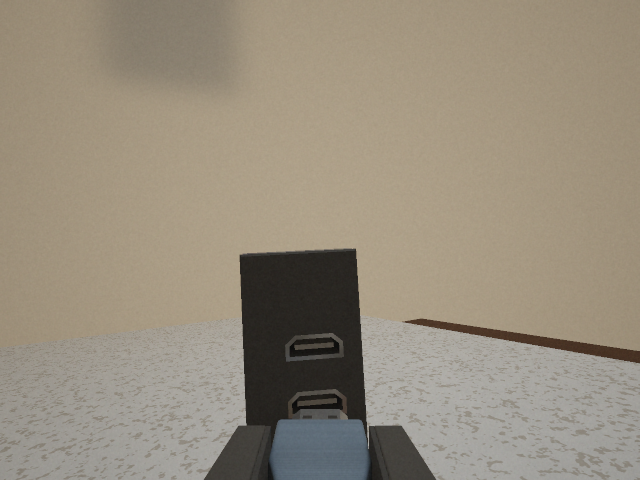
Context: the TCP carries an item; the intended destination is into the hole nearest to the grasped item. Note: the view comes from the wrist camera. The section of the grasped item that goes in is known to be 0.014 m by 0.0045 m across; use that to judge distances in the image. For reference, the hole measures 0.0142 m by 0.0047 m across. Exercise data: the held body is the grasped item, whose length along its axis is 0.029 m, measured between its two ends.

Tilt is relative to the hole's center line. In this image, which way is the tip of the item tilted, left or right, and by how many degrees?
Right, 5 degrees
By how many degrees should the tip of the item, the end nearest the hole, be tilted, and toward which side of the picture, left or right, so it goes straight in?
5° to the left
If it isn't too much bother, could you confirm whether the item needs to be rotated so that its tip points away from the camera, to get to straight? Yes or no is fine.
Yes
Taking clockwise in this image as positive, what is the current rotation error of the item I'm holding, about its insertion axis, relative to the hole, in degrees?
+3°
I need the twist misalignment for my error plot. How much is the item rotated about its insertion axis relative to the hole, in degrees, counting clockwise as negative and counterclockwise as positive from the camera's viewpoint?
-3°
